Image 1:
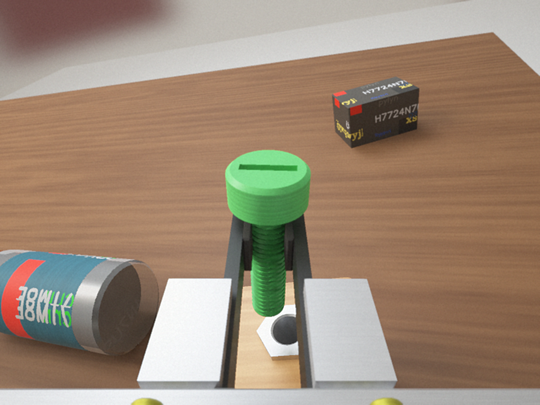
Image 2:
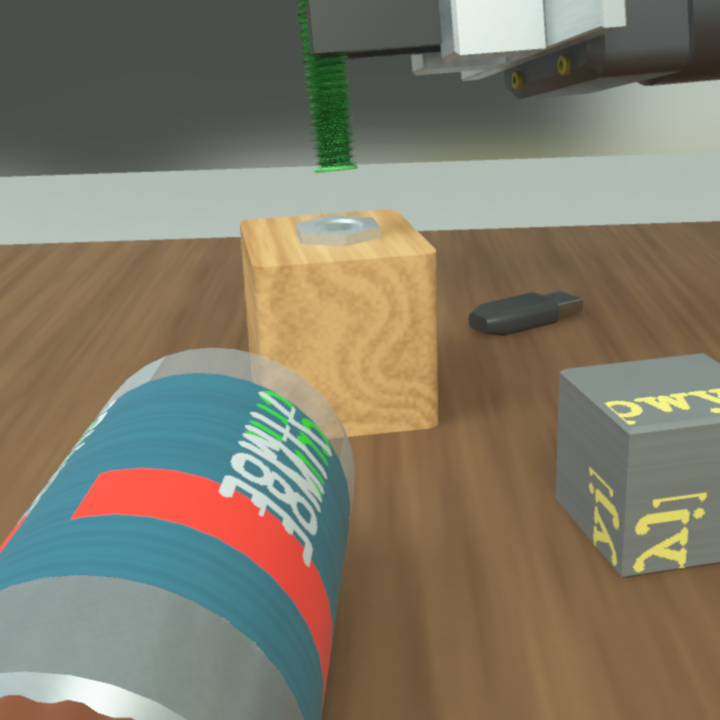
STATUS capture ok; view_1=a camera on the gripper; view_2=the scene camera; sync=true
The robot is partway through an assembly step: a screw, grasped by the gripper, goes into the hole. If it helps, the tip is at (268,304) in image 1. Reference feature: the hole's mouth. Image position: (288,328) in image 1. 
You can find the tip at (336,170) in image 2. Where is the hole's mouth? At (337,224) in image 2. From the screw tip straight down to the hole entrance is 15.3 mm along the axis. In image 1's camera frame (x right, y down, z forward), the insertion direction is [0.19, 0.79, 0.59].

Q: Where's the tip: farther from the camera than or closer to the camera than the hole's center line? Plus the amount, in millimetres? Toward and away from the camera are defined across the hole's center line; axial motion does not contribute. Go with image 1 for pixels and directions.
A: 2 mm farther
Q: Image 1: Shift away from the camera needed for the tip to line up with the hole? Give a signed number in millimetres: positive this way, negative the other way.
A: -2
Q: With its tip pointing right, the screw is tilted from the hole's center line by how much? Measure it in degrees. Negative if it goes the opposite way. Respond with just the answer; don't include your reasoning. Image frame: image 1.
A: -11.1
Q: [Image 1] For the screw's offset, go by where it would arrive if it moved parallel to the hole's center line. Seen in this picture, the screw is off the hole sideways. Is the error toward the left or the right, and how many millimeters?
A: Toward the left, 4 mm
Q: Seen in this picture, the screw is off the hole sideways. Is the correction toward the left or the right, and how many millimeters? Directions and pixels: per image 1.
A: Toward the right, 4 mm
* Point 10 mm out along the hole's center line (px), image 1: (283,313)
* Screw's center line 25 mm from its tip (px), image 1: (268,253)
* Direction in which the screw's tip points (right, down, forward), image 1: [0.00, 0.81, 0.58]
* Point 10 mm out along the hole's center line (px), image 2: (335,187)
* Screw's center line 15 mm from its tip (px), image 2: (330,112)
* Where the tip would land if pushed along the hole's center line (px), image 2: (338,228)
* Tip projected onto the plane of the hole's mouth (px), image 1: (276,328)
